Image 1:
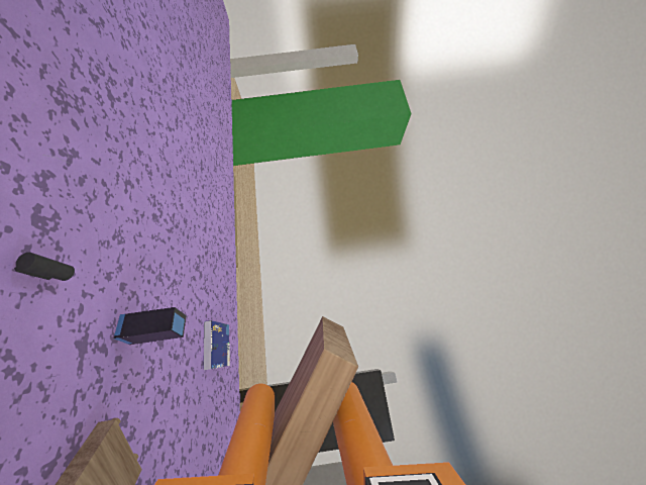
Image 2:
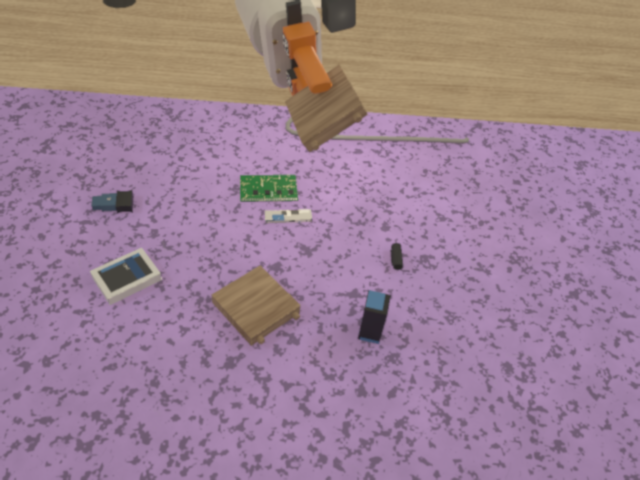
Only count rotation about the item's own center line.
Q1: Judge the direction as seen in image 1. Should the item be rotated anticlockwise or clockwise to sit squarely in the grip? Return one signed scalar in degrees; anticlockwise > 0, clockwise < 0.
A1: +27
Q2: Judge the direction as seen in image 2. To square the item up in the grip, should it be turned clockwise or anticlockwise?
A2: clockwise
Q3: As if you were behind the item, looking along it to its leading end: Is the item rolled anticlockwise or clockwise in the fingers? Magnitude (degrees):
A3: clockwise, 27°
